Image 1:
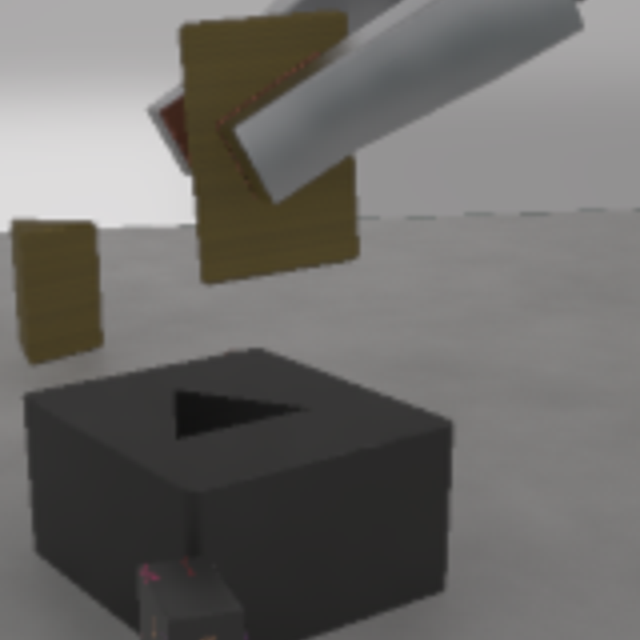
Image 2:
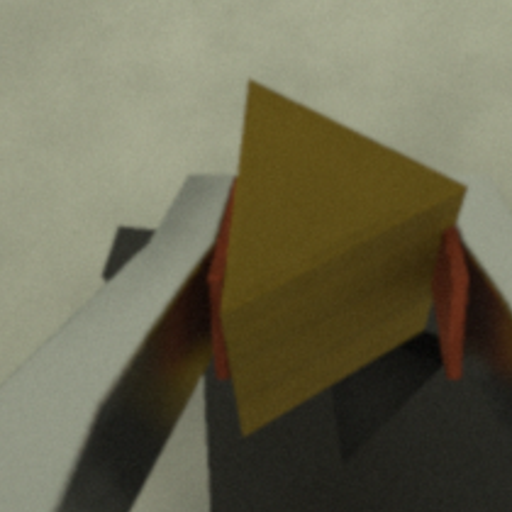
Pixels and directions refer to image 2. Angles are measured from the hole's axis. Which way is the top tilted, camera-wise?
Away from the camera.
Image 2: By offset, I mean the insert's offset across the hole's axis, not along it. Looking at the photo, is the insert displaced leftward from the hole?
Yes
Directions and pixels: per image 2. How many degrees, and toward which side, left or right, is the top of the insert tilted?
2 degrees, right
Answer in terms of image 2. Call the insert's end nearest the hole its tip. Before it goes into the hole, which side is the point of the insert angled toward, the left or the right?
It's angled toward the left.
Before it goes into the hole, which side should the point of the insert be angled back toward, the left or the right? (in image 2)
It should be angled back toward the right.
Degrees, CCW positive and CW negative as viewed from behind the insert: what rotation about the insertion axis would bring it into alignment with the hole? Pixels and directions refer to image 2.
10°
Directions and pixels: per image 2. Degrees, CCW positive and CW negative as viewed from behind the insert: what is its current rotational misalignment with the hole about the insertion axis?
-10°
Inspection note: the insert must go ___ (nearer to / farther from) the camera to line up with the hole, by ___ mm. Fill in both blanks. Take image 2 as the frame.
Farther from, 6 mm
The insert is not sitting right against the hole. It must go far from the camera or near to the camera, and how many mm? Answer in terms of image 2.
Far from the camera, by 6 mm.
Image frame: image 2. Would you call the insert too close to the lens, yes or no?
Yes
